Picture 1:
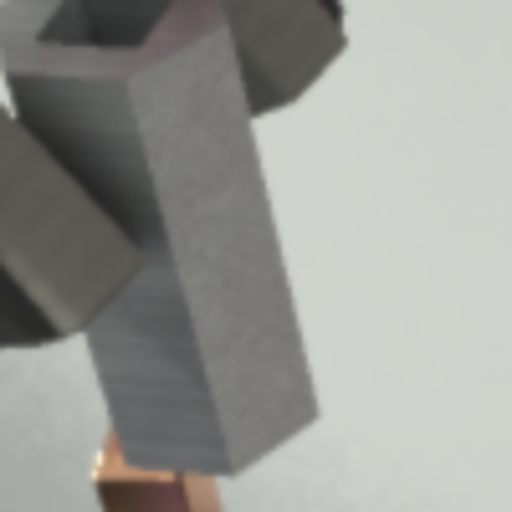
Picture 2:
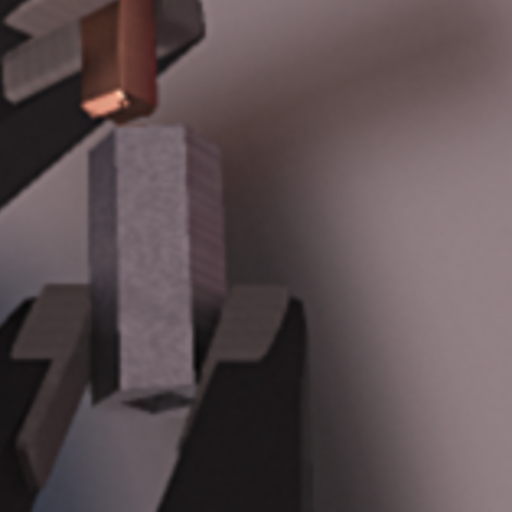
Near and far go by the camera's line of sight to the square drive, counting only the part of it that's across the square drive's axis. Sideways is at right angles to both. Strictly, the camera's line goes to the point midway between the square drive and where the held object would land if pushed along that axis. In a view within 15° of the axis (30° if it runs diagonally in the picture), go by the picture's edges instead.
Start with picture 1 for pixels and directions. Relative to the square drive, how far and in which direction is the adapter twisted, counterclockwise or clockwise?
It's twisted 8° clockwise.
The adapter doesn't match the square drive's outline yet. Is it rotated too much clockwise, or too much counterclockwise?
It's rotated too much clockwise.
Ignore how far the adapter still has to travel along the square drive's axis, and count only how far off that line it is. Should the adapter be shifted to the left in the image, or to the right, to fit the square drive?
It should be shifted to the left.
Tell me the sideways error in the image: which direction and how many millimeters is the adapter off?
Right, 5.1 mm
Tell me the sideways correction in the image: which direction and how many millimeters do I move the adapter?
Left, 5.1 mm
